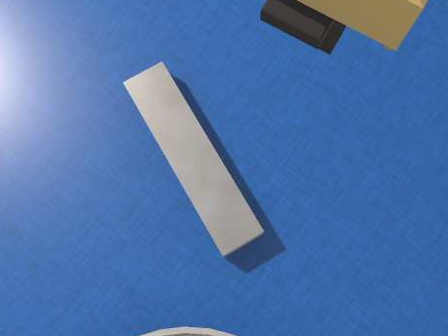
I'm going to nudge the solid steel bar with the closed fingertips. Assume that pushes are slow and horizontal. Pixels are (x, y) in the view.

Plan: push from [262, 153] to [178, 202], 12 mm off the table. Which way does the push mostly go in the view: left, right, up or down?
left

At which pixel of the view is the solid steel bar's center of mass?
[192, 157]

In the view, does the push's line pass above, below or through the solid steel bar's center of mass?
Below it

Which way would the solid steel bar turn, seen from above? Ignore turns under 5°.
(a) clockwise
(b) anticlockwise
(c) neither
a
